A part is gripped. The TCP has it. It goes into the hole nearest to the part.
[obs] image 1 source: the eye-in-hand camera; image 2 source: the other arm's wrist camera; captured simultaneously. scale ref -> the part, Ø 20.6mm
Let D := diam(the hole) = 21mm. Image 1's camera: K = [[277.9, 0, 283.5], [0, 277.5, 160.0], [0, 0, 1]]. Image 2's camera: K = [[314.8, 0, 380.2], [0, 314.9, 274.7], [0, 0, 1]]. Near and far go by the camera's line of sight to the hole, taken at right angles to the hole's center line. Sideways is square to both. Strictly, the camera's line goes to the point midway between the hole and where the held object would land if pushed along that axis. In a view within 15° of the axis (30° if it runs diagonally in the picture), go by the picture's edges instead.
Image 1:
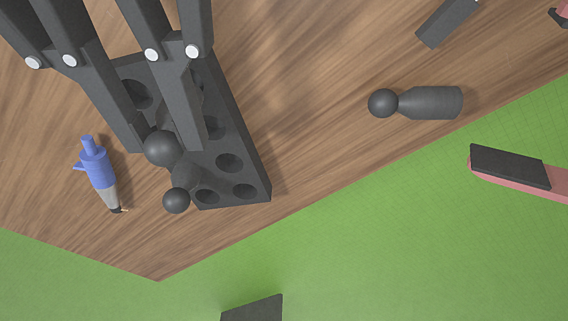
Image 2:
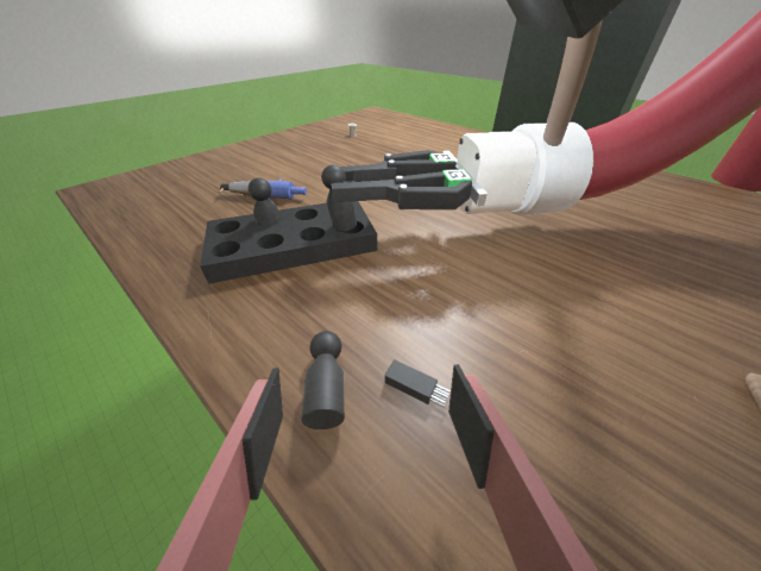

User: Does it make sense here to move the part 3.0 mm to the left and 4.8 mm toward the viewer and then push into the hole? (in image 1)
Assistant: No. Tilt the part's back end 4 degrees to the left and 6 degrees toward the viewer, pivoting on its leading end. Then make that move, and push it straight in.
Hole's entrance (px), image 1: (185, 83)
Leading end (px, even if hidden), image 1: (186, 93)
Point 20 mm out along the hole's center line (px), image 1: (174, 102)
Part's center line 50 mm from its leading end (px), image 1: (159, 159)
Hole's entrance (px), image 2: (351, 226)
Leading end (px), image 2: (344, 225)
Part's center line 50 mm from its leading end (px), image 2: (331, 168)
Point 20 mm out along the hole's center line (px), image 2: (350, 205)
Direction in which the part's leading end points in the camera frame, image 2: [0.13, 0.75, 0.65]
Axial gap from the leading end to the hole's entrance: 1.4 mm
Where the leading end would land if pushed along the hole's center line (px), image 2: (345, 226)
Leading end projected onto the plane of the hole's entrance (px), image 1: (186, 91)

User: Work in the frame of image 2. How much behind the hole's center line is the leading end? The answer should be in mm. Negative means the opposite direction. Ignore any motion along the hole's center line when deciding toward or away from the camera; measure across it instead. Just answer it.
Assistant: 0.8
